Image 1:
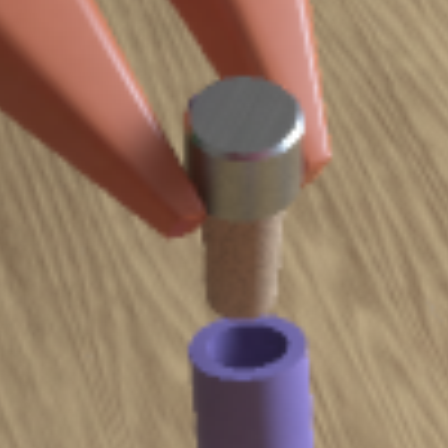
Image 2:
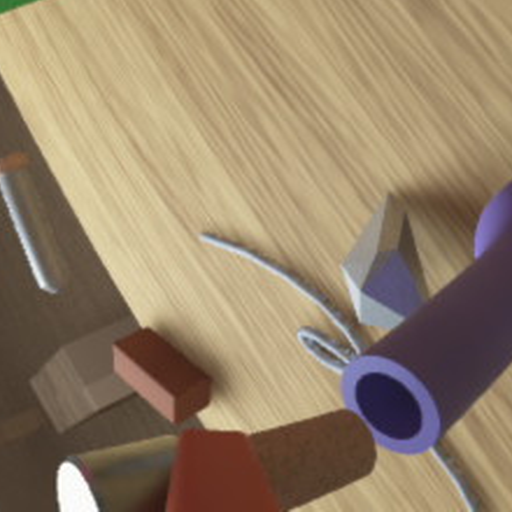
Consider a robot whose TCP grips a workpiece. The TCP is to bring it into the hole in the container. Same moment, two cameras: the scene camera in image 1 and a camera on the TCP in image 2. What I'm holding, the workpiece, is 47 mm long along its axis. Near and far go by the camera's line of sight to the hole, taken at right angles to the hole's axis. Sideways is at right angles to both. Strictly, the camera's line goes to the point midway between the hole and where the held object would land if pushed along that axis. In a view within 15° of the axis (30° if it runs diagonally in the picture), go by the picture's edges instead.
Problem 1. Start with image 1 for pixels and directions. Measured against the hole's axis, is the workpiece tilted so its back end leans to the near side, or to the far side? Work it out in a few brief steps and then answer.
If it were straight, the workpiece would be seen about 57° from end-on
It's seen about 42° from end-on
Its back end leans 57 - 42 = 15° to the near side, so its tip points to the far side
Answer: near side
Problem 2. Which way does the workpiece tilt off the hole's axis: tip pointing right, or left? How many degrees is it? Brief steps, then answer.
Tip at (240, 294)
30 mm back along its center line: (242, 181)
If it were straight, that would be at (230, 154)
The difference has a component of 10.2 px right
At about 5.64 px/mm, that's 10.2 / 5.64 = 1.8 mm
Its back end leans asin(1.8 / 30) = 3° that way, so its tip points left
Answer: left, 3°
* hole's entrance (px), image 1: (247, 346)
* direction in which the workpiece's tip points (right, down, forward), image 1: [0.06, 0.65, 0.76]
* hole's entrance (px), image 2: (387, 406)
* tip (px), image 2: (350, 443)
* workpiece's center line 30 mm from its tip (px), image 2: (189, 497)
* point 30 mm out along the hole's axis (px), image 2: (265, 502)
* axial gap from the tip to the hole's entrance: 11.1 mm
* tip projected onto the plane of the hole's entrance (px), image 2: (391, 409)
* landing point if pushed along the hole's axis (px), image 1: (244, 344)
